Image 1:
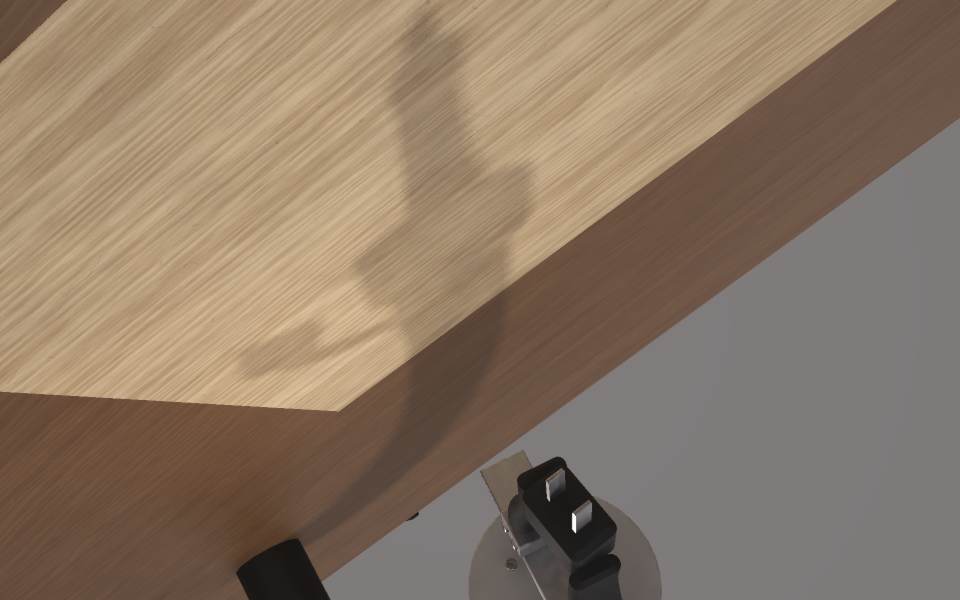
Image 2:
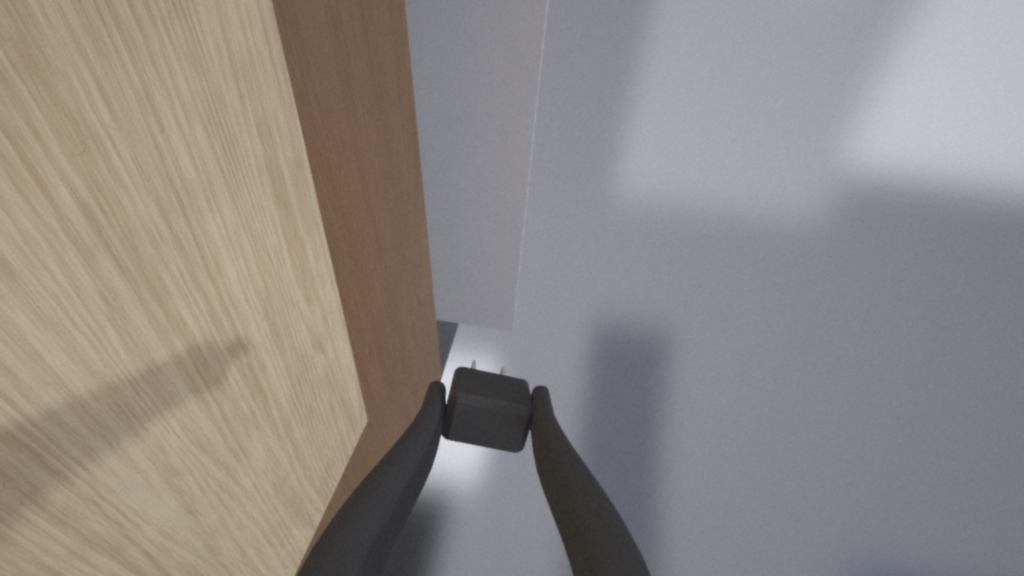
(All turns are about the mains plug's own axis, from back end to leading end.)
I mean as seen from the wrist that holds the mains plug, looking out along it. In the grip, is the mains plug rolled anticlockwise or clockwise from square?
Clockwise
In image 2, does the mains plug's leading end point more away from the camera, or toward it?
Away
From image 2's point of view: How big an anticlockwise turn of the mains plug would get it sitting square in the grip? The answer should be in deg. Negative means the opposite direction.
11
